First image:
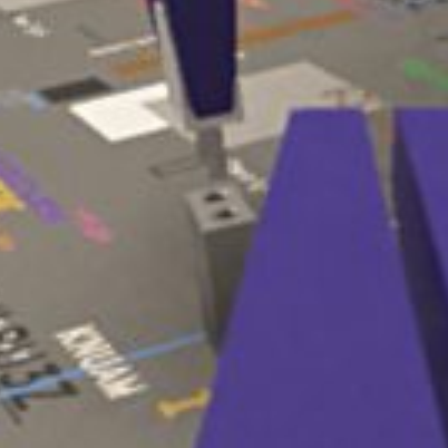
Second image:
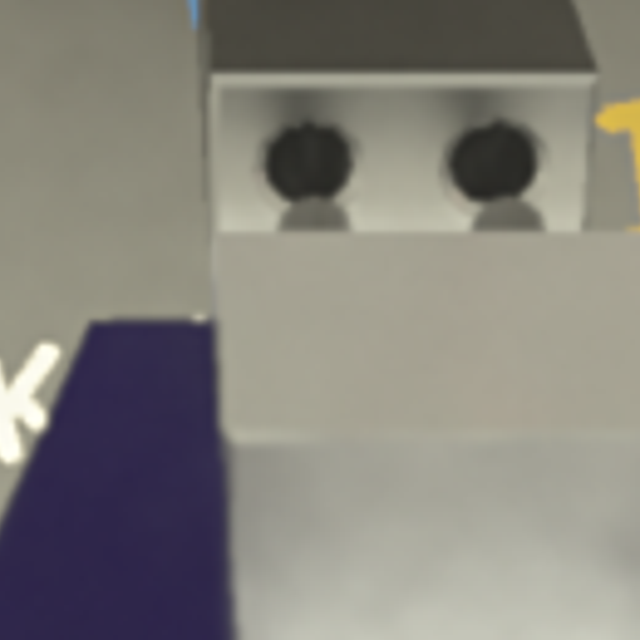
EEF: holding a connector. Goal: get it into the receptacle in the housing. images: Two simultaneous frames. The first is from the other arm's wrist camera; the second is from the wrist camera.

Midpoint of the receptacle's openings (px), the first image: (220, 204)
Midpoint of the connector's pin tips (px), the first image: (213, 168)
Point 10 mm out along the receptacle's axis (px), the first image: (211, 144)
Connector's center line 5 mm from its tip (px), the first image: (209, 138)
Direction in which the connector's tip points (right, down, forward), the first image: [0.13, 0.95, 0.29]
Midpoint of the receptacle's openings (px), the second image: (402, 169)
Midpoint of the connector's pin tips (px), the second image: (410, 232)
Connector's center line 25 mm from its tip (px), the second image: (469, 537)
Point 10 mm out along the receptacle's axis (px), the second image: (421, 269)
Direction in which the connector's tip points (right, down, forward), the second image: [0.00, -0.42, 0.91]
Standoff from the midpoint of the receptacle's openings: 6 mm
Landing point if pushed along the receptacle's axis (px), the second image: (399, 173)
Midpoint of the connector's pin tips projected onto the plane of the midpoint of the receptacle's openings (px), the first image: (218, 204)
